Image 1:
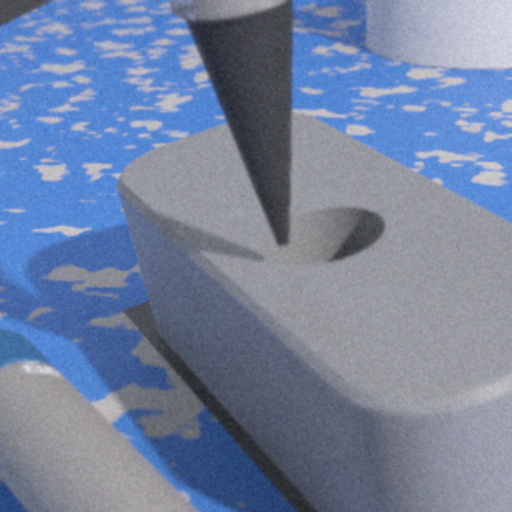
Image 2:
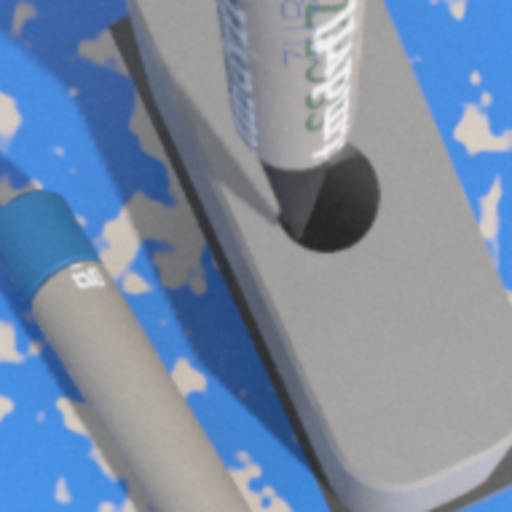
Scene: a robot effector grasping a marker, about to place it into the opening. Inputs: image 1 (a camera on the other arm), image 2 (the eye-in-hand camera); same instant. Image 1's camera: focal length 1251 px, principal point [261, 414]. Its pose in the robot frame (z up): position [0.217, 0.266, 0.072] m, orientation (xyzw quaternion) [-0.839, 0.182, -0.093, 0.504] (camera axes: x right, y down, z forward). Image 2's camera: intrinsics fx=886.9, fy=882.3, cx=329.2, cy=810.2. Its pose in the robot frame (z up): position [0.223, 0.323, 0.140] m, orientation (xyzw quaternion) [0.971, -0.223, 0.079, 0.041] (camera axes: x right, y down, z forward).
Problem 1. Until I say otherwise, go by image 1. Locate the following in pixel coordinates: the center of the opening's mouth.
[321, 235]
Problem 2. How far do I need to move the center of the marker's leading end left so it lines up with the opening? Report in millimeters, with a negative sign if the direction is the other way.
-4
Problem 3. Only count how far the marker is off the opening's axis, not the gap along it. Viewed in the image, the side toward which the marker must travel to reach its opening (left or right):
Right
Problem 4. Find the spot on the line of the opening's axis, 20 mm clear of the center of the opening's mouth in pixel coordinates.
[286, 55]
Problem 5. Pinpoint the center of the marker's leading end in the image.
[283, 243]
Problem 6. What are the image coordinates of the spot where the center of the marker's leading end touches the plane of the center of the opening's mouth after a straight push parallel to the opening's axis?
[288, 265]
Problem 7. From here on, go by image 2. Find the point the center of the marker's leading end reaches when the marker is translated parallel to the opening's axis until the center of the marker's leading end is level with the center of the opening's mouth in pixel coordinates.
[297, 244]
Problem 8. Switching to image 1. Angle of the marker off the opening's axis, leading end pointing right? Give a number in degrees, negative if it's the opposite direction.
-1
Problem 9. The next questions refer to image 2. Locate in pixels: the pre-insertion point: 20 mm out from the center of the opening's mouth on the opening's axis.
[325, 89]
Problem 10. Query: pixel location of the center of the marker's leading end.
[296, 234]
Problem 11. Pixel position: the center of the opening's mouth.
[326, 196]
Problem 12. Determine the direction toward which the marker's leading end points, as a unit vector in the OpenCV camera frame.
[-0.02, -0.13, 0.99]
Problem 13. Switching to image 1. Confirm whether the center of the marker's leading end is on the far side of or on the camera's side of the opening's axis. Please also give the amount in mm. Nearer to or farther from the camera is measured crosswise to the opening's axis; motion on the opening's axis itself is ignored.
camera's side, 6 mm
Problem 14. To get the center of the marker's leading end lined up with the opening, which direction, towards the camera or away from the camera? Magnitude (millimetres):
away, 6 mm
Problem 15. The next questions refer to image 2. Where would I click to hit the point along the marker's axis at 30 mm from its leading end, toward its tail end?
[292, 68]
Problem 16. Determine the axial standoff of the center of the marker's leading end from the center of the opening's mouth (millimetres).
3 mm
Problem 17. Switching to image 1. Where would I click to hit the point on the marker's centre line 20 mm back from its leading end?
[247, 54]
